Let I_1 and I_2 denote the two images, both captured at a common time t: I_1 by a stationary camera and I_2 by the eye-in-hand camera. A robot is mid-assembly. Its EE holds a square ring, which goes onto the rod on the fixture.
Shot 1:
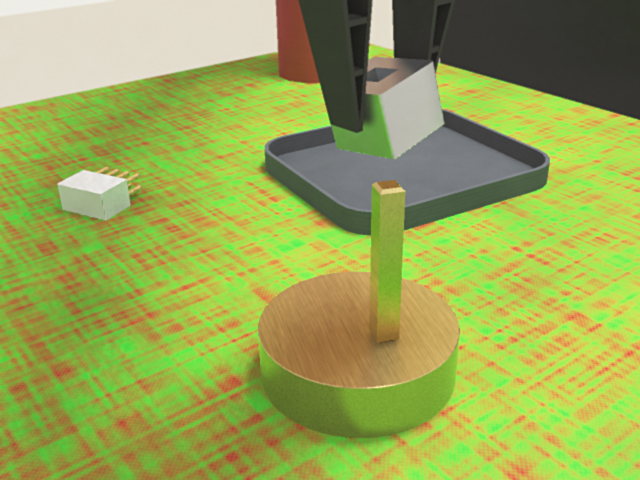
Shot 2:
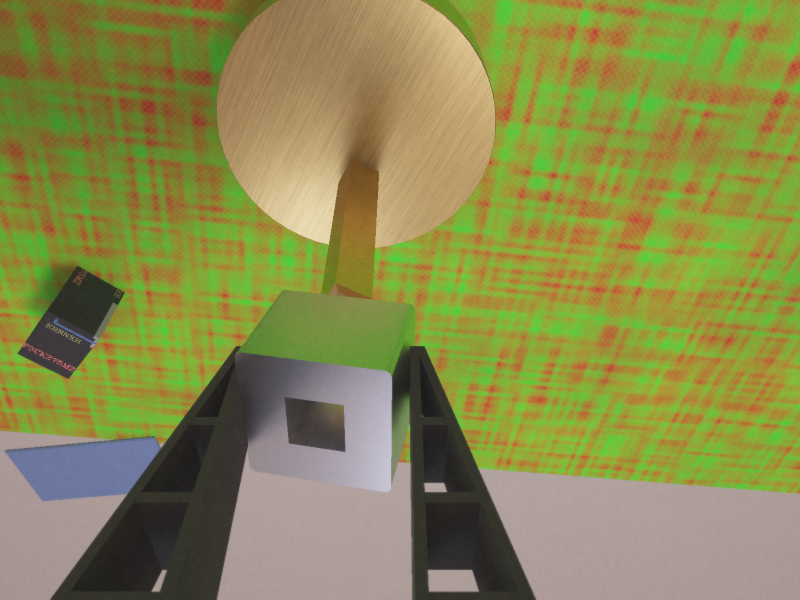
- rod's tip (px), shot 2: (344, 308)
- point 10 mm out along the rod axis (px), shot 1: (389, 157)
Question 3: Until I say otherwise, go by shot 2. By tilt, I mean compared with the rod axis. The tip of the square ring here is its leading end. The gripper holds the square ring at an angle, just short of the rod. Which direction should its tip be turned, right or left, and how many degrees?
Left, 12 degrees
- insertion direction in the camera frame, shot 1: [0.02, 0.88, 0.48]
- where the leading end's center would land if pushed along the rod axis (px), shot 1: (389, 181)
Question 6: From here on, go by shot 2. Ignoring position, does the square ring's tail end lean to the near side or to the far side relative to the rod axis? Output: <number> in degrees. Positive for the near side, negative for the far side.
6
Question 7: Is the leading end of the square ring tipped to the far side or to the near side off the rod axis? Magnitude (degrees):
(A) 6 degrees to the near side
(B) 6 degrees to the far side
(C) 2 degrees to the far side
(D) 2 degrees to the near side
B
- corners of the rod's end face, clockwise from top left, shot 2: (337, 292), (364, 303), (351, 323), (324, 312)
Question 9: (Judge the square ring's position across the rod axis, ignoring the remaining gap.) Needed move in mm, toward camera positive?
-1.7 mm
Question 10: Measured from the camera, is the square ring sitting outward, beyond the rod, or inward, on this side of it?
Inward
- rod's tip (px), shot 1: (388, 184)
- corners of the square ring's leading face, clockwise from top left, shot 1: (335, 148), (386, 115), (446, 123), (394, 160)
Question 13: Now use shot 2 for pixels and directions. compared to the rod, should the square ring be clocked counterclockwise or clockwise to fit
clockwise
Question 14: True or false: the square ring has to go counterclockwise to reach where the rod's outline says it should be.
False.
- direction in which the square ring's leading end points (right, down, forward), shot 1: [0.25, 0.83, 0.50]
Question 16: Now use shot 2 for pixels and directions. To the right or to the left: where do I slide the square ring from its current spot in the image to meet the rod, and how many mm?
To the left, 1.8 mm
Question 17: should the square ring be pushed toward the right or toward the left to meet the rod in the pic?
toward the left
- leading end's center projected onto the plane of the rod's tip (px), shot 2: (353, 302)
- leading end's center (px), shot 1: (390, 136)
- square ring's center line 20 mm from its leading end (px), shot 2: (318, 417)
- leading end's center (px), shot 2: (348, 353)
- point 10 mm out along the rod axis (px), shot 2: (341, 338)
